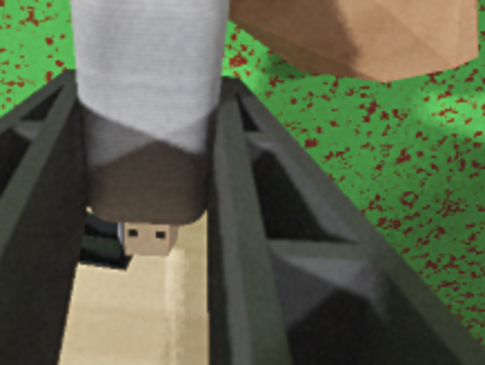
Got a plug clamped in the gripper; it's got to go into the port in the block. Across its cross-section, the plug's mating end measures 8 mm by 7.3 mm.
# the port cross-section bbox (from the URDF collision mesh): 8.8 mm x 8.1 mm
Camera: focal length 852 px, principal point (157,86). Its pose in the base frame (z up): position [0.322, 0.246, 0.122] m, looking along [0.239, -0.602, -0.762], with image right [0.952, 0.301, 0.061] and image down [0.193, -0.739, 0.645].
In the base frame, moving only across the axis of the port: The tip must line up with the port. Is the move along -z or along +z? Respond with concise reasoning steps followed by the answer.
Move right ≈ -5.6 mm, along [0.94, 0.00, 0.34]
Move farther from the camera ≈ -0.4 mm, along [0.34, 0.00, -0.94]
z: -5.6 × 0.34 + -0.4 × -0.94 = -1.5 mm
Final answer: -z
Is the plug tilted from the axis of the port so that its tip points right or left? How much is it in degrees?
13° right
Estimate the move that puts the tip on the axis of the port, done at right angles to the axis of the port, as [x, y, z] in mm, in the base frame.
[-5.4, 0.0, -1.5]
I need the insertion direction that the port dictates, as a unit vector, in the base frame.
[0.00, -1.00, 0.00]
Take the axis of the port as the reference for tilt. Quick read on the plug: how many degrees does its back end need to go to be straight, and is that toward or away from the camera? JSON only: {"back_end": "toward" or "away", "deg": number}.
{"back_end": "away", "deg": 15}
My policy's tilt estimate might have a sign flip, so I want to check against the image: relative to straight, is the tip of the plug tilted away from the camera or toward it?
The tip is tilted away from the camera.
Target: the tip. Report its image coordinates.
(148,232)
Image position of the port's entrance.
(100,239)
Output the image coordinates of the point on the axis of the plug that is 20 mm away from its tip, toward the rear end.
(149,142)
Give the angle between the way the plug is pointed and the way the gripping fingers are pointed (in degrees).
63
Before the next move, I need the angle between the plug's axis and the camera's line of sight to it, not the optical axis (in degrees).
31
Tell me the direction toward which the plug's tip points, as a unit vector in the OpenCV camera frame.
[-0.02, 0.65, 0.76]
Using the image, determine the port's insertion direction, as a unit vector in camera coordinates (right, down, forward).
[-0.30, 0.74, 0.60]
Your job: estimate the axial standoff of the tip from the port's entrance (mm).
4.7
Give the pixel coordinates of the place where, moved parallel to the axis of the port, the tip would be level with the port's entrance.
(138,254)
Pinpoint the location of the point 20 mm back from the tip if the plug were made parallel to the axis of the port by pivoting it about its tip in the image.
(197,126)
